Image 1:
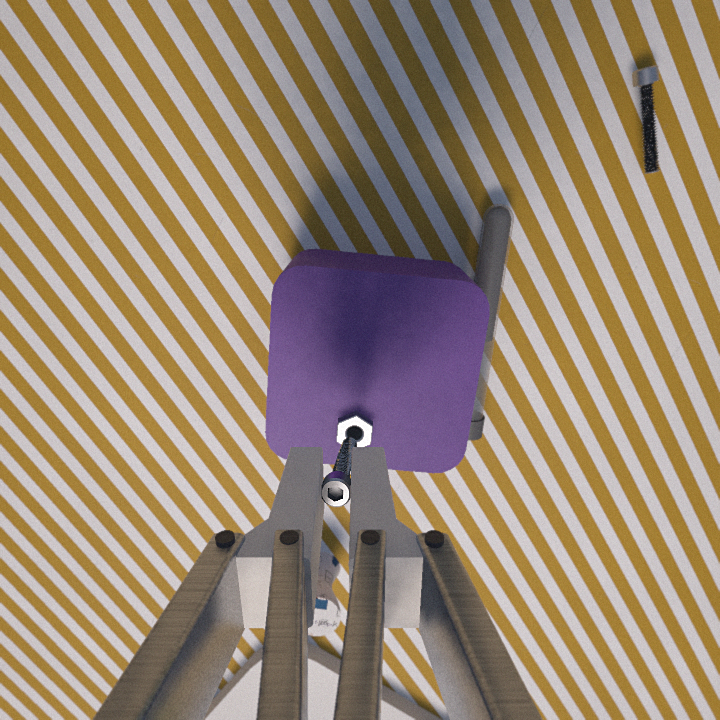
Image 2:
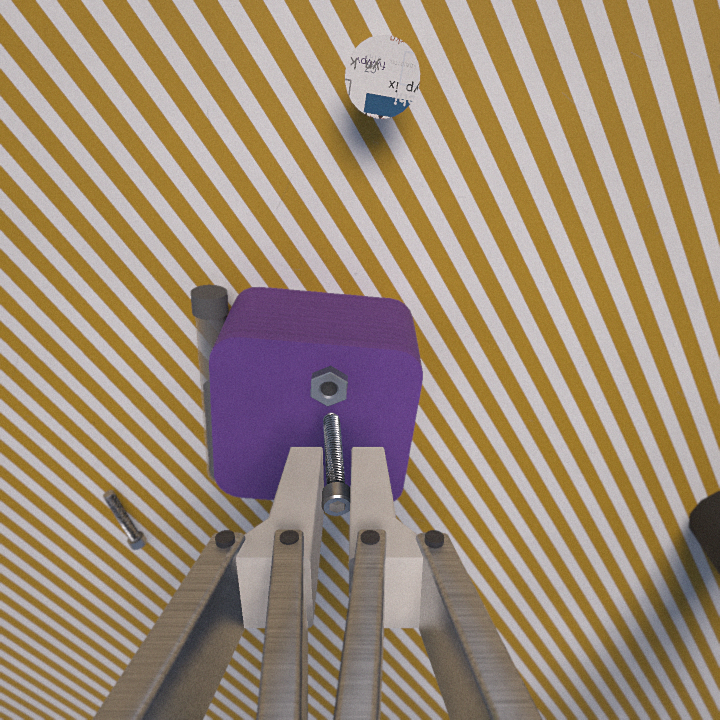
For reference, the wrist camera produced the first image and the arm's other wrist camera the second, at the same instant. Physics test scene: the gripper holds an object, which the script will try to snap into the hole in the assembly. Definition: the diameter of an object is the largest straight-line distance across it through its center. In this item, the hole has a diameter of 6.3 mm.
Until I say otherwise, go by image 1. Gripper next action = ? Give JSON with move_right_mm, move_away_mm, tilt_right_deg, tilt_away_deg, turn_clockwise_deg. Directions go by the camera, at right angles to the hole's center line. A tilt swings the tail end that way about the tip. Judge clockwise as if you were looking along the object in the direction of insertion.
{"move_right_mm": 1.6, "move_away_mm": 2.7, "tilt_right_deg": 5, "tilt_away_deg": 5, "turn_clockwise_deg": 0}
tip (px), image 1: (349, 444)
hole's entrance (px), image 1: (354, 434)
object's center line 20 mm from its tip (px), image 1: (343, 467)
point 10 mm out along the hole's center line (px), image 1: (354, 446)
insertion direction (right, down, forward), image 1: [0.00, -0.32, 0.95]
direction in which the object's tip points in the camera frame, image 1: [0.09, -0.23, 0.97]
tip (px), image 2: (331, 418)
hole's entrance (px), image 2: (328, 390)
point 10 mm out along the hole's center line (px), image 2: (327, 405)
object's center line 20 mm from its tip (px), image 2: (334, 459)
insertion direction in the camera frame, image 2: [0.00, -0.51, 0.86]
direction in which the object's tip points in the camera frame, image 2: [-0.09, -0.59, 0.80]
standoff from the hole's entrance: 14 mm
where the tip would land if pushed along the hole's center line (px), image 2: (333, 396)
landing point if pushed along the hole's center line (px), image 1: (350, 427)
